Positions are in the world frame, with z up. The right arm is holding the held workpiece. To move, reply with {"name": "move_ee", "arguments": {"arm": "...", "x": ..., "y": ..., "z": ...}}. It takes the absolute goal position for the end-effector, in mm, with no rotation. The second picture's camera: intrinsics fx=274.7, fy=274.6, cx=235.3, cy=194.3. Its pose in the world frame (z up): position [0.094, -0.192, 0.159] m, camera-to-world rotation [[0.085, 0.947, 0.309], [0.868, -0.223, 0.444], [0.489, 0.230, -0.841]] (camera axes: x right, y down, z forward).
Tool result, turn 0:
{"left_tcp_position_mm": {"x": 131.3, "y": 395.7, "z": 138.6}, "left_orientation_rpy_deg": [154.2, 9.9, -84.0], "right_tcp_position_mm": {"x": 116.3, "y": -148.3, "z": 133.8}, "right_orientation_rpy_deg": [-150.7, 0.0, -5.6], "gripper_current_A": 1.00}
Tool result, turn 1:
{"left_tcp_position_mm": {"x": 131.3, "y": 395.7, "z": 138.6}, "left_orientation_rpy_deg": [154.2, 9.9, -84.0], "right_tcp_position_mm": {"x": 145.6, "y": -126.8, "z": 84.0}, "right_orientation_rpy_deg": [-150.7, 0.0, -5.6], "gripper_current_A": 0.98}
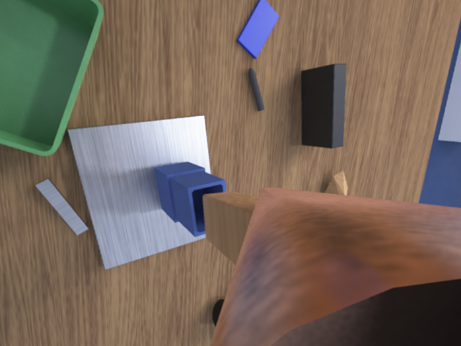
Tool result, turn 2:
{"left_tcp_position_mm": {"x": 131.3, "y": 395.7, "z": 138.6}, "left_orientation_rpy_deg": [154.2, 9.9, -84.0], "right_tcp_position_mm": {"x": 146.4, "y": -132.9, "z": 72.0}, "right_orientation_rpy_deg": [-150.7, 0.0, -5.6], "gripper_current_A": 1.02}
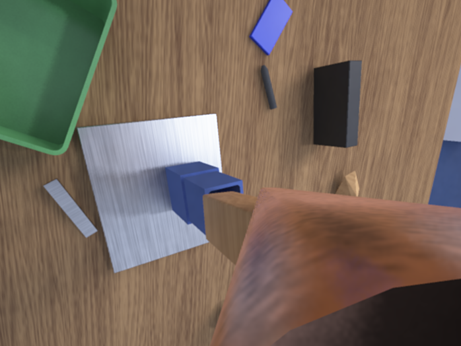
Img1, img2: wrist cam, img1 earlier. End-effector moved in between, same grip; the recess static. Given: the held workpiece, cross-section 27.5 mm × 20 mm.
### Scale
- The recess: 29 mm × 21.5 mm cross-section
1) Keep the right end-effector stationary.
{"name": "move_ee", "arguments": {"arm": "right", "x": 146.4, "y": -132.9, "z": 72.0}}
